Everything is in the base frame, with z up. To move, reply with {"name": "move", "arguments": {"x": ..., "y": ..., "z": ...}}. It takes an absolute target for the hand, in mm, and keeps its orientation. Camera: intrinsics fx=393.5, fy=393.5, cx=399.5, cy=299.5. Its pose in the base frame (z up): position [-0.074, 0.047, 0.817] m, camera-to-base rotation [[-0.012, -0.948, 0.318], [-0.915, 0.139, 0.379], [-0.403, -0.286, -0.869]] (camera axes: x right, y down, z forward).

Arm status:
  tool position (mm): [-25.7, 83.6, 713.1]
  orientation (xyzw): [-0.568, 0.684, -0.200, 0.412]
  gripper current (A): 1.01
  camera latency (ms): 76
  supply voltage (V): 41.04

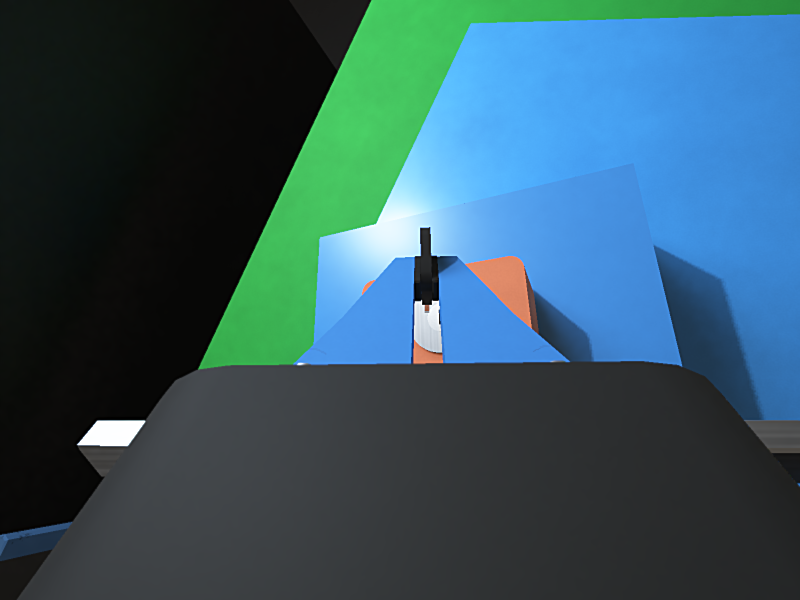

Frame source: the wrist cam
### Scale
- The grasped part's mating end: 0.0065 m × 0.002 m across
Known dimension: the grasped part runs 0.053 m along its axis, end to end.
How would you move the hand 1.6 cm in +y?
{"name": "move", "arguments": {"x": -25.7, "y": 99.6, "z": 713.1}}
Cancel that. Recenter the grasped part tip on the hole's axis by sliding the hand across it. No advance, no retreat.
{"name": "move", "arguments": {"x": -25.7, "y": 81.3, "z": 713.1}}
